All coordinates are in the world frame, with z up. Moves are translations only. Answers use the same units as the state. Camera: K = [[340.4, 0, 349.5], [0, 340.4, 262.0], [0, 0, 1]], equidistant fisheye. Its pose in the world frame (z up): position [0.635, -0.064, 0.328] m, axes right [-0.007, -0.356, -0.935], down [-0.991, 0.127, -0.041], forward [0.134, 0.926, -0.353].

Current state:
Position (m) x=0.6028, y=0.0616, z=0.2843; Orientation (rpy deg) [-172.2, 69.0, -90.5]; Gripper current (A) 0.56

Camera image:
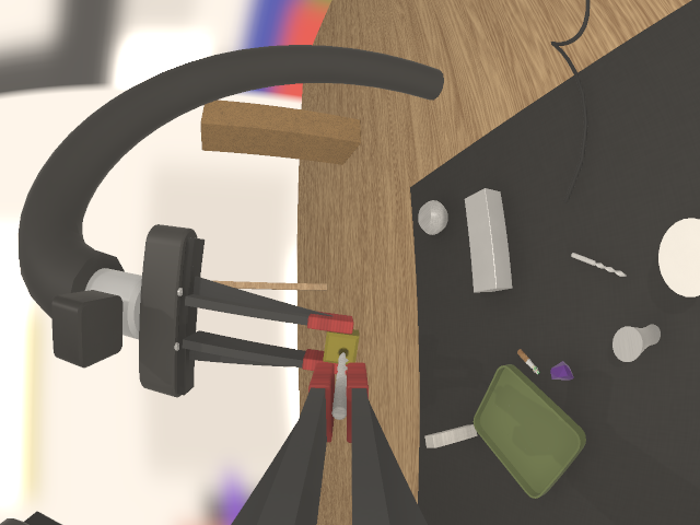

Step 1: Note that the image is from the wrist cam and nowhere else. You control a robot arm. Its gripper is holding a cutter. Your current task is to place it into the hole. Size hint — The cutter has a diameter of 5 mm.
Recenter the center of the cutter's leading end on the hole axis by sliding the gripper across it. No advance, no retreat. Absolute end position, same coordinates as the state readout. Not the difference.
x=0.6028, y=0.0616, z=0.2844
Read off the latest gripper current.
0.56 A
